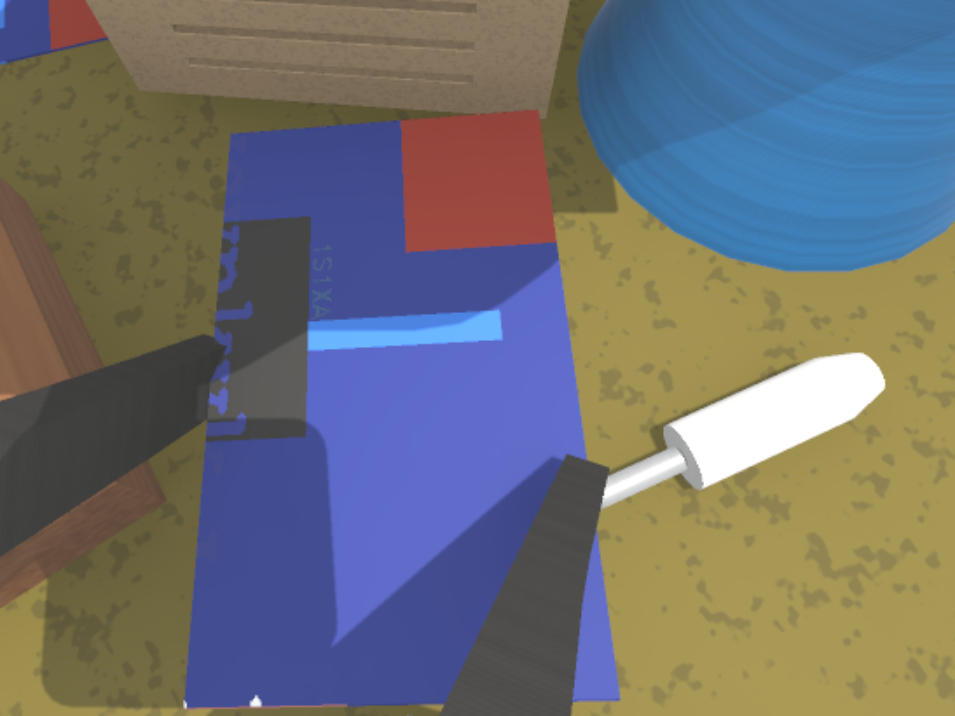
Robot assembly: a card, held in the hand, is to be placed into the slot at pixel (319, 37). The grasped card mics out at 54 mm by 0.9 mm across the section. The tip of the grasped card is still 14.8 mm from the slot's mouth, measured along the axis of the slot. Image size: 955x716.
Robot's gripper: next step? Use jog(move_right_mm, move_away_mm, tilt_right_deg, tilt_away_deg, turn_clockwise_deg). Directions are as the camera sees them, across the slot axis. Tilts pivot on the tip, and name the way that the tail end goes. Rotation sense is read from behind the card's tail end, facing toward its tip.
jog(-13.6, -0.7, -8, 3, 2)
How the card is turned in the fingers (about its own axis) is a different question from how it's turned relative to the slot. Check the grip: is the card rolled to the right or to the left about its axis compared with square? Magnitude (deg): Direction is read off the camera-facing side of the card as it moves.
8.0° right
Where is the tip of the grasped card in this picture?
(382, 122)
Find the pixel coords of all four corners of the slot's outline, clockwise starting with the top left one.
(170, 24), (473, 42), (473, 51), (174, 33)
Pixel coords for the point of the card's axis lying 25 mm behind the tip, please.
(385, 253)
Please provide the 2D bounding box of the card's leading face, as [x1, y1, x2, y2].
[238, 109, 530, 135]
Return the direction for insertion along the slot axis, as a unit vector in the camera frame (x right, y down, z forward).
[0.12, -0.89, 0.44]
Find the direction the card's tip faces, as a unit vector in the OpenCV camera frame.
[-0.03, -0.88, 0.48]
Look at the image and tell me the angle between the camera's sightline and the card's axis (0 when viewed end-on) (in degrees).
56.5
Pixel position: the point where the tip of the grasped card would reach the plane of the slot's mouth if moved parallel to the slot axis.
(392, 54)
